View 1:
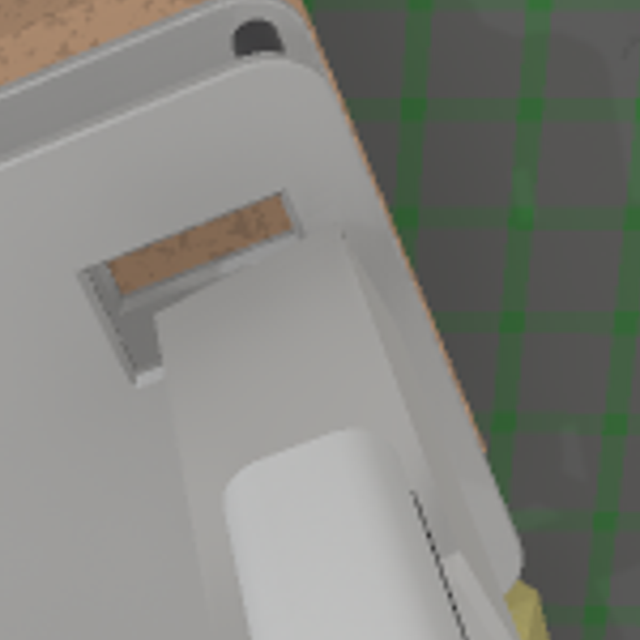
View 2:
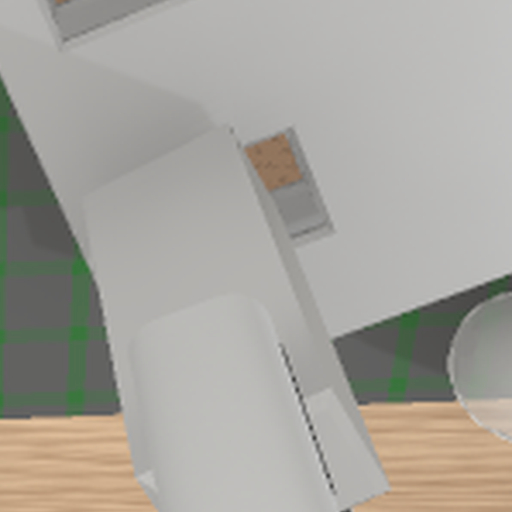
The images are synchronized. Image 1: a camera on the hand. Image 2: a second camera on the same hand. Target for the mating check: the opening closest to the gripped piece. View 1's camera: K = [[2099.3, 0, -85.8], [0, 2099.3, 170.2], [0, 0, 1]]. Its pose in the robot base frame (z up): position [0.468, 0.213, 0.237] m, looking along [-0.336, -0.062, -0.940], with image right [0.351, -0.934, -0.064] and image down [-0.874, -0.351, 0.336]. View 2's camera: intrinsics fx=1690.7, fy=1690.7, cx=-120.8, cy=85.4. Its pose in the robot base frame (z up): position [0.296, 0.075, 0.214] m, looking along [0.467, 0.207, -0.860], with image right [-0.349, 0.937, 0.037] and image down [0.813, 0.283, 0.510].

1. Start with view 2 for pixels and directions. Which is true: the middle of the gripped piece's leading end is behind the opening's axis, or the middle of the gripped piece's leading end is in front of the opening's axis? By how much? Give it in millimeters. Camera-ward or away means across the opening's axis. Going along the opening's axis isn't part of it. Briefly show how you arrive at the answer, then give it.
View 2: tip at [177, 197], opening at [229, 212]
View 1: tip at [273, 314], opening at [207, 292]
Let g be the gap along the axis, d the offset away from view 2's camera, and s the offset to the right in view 2
s ≈ -5.7 mm
In view 2 it looks -3.9 mm out along the axis: 0.44 g + 0.9 d + 0.03 s = -3.9
In view 1 it looks 3.9 mm out along the axis: 0.56 g - 0.83 d + 0.06 s = 3.9
Solving: g = 0.8 mm, d = -4.5 mm
Answer: In front, 4.5 mm
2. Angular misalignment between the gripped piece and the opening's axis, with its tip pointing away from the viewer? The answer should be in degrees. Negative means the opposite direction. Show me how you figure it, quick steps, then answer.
Tip at [177, 197]
20 mm back along its center line: [202, 280]
If it were straight, that would be at [198, 268]
The difference has a component of 12.9 px away from the viewer
At about 7.63 px/mm, that's 12.9 / 7.63 = 1.7 mm
Its back end leans asin(1.7 / 20) = 5° that way, so its tip points toward the viewer
Answer: -5
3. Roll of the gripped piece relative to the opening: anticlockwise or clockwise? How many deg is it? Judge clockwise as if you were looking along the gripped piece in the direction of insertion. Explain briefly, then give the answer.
Across its tip, its midline runs from [114, 229] to [242, 165]
Matched to the opening, that would run from [110, 223] to [245, 171]
So it's rolled about 6° anticlockwise
Answer: Anticlockwise, 6°
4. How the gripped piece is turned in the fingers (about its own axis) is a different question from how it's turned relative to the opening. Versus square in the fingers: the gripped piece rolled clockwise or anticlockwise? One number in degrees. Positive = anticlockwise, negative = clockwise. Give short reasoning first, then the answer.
Across its tip, its midline runs from [114, 229] to [242, 165]
Square in the fingers, that would run from [110, 223] to [245, 171]
So it's rolled about 6° anticlockwise
Answer: 6
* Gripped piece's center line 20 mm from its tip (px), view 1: [303, 417]
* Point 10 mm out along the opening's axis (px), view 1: [221, 347]
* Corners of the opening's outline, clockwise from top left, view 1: [86, 276], [280, 199], [328, 307], [138, 380]
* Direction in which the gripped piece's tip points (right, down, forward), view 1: [0.01, -0.43, 0.90]
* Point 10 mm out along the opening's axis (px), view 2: [241, 247]
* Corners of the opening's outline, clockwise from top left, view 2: [131, 196], [288, 134], [326, 229], [172, 287]
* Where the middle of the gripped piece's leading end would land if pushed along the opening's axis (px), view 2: [176, 195]
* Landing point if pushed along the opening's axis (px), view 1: [272, 310]
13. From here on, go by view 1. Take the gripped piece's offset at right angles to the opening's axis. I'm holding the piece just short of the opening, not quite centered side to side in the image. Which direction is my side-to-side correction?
Leftward.
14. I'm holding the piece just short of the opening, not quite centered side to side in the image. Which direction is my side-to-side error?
Rightward.
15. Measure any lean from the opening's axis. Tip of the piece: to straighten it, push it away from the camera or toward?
Toward
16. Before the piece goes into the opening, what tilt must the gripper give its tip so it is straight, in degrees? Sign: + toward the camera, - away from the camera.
+5°
